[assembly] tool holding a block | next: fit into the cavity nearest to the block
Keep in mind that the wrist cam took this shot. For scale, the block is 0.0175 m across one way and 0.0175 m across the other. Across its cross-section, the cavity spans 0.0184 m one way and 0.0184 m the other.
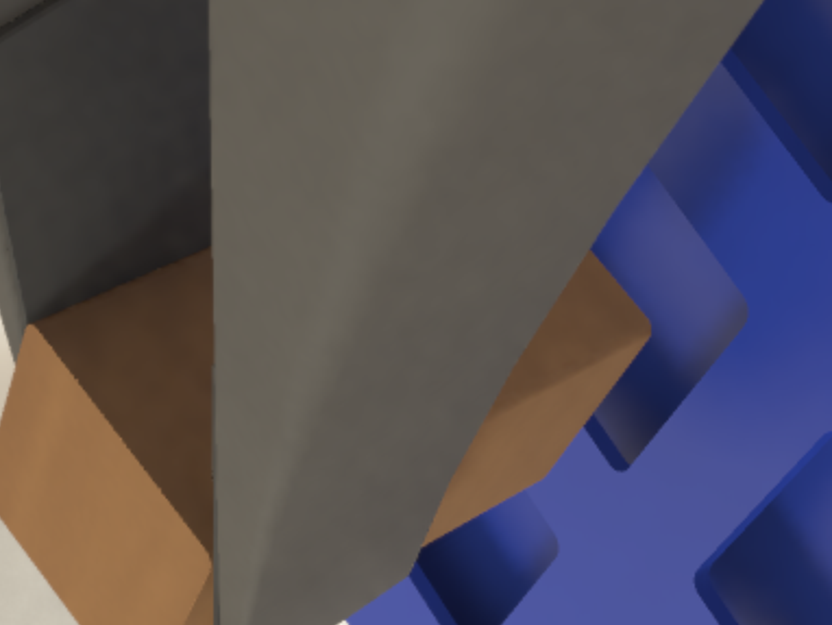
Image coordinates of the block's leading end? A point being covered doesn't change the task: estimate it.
(512, 312)
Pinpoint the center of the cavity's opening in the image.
(610, 298)
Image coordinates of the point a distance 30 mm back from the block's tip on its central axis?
(160, 488)
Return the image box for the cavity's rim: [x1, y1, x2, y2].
[486, 100, 755, 479]
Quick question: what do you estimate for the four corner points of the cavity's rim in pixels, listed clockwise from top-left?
(600, 100), (755, 312), (619, 479), (486, 285)
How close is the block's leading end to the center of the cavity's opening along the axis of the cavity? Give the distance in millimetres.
10 mm
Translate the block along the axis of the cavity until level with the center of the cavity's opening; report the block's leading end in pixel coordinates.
(621, 280)
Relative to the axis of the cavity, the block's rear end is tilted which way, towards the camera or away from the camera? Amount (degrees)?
Towards, 1°
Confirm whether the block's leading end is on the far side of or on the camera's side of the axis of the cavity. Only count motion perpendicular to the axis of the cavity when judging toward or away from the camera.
Camera's side
